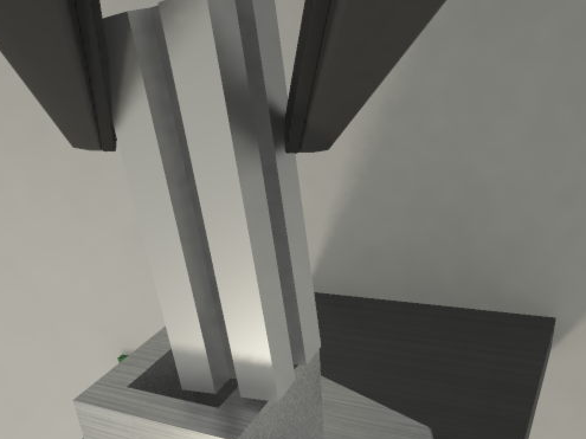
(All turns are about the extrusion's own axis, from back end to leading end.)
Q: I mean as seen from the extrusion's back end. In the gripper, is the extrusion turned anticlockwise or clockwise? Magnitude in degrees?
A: 31 degrees clockwise
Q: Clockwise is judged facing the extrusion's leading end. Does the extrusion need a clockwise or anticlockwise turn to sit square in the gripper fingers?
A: Clockwise
